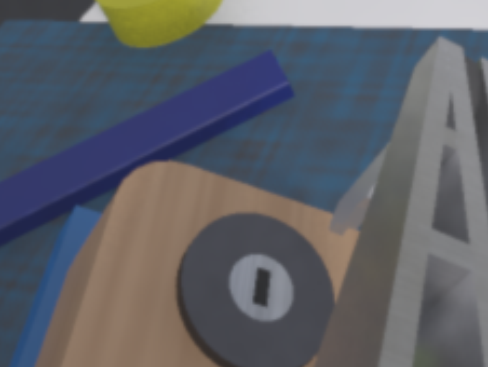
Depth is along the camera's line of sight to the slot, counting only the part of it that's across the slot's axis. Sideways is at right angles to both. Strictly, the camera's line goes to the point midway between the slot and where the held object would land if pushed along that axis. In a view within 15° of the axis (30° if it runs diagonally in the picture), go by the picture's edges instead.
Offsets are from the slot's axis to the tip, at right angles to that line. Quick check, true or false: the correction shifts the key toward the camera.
True
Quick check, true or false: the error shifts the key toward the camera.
False
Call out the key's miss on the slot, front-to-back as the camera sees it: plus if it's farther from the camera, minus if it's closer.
+3.8 mm
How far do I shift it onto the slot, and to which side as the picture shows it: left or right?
3.3 mm to the left
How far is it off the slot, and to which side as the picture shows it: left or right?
3.3 mm to the right
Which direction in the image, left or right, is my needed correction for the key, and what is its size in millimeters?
Left, 3.3 mm
